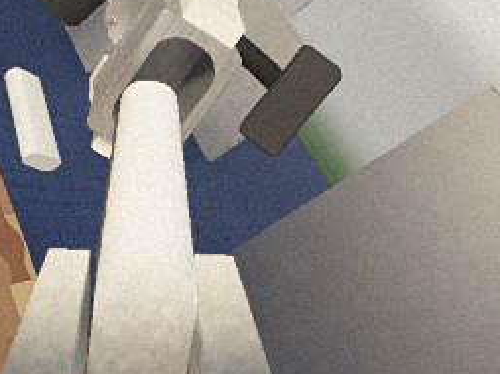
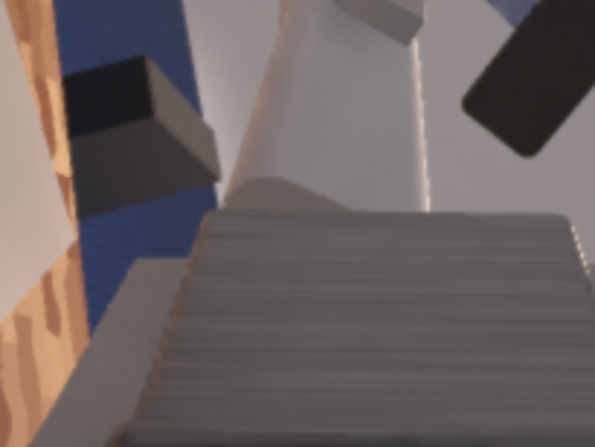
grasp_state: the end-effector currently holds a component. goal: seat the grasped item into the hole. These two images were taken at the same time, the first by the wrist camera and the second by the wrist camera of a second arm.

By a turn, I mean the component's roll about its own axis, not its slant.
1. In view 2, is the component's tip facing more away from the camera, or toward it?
toward
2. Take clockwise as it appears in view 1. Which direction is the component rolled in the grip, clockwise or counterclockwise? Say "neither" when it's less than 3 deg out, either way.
clockwise
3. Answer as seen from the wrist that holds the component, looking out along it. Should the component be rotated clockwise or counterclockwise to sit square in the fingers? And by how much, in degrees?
counterclockwise, 4 deg
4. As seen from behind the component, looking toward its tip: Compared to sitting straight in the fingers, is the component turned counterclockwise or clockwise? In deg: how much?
clockwise, 4 deg
